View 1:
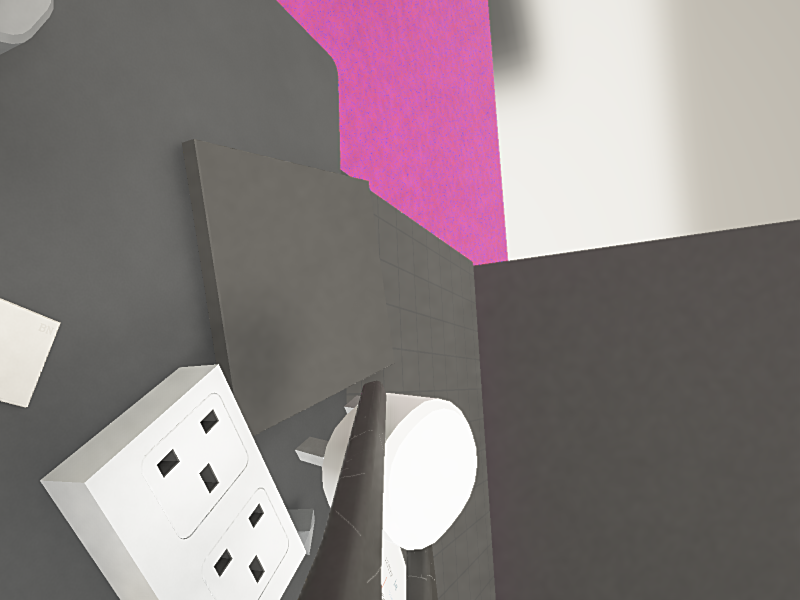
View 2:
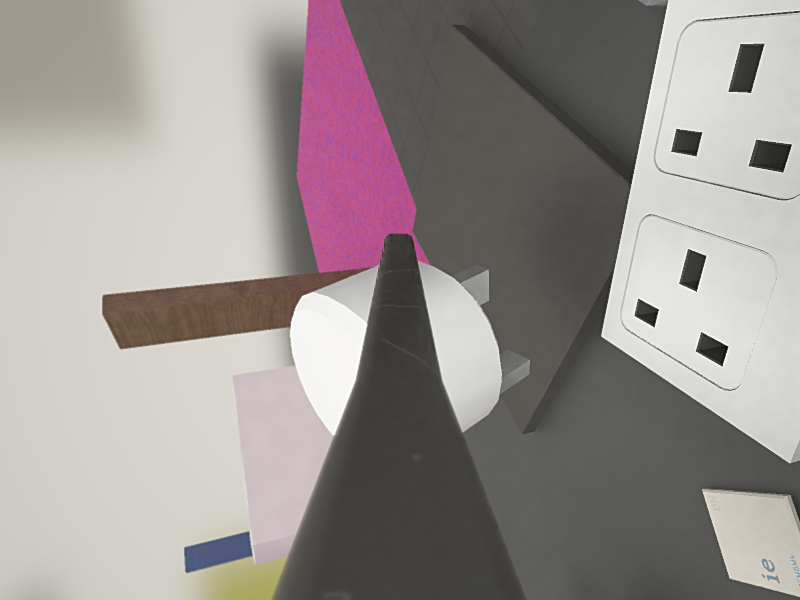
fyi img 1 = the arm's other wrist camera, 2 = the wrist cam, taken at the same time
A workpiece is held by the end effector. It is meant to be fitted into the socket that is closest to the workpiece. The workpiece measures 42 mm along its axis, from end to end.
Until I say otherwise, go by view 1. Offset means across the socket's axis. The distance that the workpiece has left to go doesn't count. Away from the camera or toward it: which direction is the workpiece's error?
Away from the camera.
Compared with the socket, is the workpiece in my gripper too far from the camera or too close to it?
It's too far from the camera.
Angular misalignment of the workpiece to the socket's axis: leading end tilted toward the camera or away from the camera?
Away
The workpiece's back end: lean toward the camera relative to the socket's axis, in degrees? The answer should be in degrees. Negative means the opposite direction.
+20
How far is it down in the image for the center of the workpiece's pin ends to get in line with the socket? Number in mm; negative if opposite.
+5
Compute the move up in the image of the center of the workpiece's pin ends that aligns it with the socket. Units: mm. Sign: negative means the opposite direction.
-5
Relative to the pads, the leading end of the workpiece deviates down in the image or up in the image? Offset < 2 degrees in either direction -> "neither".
Down
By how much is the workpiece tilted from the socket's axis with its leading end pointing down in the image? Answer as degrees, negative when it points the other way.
-9
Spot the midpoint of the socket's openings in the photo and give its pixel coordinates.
(201, 462)
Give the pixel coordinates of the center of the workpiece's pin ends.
(340, 449)
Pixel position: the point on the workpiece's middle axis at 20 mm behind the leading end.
(381, 459)
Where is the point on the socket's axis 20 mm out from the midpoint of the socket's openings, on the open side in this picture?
(244, 463)
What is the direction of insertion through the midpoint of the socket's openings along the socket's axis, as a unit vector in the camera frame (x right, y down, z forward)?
[-0.91, 0.11, 0.41]
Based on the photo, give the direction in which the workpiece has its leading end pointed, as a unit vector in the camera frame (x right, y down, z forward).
[-0.70, 0.05, 0.72]
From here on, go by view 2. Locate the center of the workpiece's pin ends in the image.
(483, 310)
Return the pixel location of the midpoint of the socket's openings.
(685, 297)
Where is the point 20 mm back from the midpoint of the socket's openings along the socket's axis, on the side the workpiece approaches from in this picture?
(623, 306)
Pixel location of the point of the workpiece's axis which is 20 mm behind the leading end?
(422, 343)
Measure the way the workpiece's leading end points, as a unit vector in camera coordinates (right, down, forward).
[0.76, -0.35, 0.55]
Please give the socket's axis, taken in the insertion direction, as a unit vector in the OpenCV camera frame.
[0.94, -0.11, 0.31]
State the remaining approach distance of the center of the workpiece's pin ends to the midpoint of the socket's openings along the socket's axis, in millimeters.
55 mm
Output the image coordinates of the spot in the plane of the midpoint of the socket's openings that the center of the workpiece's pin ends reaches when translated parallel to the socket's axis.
(662, 285)
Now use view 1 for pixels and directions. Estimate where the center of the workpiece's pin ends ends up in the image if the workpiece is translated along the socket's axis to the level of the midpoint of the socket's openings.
(214, 448)
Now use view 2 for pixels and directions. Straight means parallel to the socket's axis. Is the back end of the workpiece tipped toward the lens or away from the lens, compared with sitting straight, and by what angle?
Toward the lens, 15°
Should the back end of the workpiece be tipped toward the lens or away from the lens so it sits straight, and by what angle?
Away from the lens, 15°
